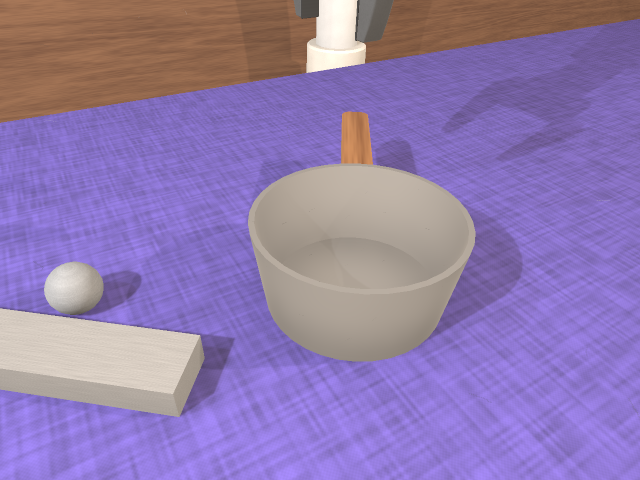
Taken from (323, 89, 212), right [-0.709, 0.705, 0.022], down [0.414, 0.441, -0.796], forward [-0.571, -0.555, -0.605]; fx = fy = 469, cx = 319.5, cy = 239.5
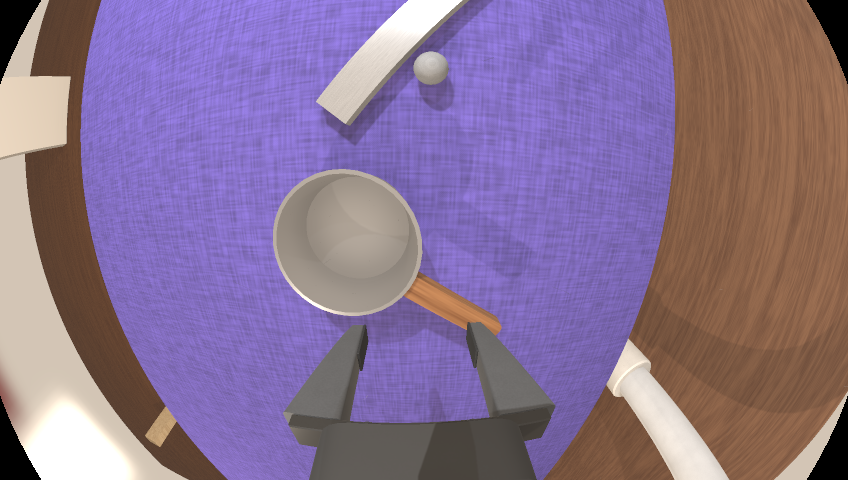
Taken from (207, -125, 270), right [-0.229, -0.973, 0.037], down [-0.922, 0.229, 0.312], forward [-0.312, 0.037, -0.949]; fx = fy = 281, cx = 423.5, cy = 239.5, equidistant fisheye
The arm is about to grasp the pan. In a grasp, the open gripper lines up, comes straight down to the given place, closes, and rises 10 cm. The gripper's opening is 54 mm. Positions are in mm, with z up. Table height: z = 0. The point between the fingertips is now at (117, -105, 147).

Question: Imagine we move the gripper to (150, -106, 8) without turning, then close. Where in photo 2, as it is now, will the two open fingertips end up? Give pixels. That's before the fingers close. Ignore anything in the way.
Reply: (380, 215) and (436, 213)

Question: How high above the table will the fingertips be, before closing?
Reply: 8 mm

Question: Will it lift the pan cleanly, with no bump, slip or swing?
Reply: No.
